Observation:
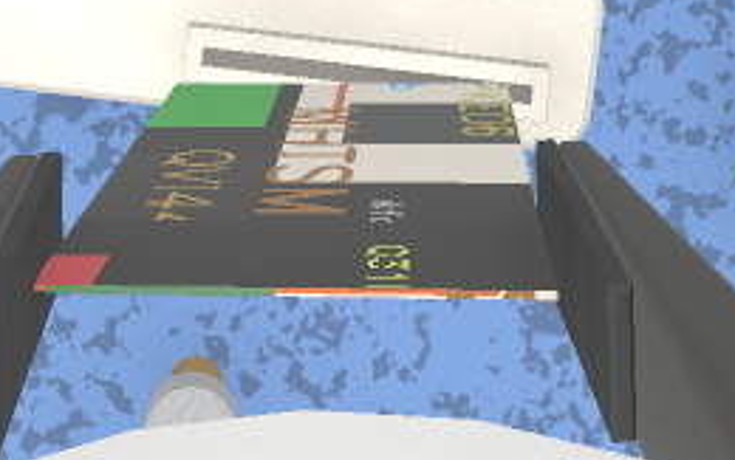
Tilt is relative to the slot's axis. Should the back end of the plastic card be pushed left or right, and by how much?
Right, 5°
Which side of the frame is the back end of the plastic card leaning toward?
Left
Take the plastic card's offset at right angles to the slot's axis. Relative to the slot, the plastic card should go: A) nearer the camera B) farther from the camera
B
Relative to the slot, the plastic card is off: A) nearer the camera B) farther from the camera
A
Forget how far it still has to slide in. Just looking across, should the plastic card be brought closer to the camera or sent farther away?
farther away
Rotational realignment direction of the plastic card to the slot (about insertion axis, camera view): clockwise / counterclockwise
clockwise
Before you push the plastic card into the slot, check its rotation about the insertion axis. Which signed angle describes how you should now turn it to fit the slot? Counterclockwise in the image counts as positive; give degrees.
-8°
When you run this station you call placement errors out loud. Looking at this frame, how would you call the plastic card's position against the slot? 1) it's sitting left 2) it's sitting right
1
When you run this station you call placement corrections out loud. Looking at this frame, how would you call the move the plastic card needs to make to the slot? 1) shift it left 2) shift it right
2
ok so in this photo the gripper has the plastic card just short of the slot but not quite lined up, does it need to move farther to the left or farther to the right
farther to the right
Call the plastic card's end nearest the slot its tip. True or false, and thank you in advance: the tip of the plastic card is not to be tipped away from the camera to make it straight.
True
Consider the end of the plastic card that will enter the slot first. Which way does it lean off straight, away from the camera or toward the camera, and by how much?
Away from the camera, 5°
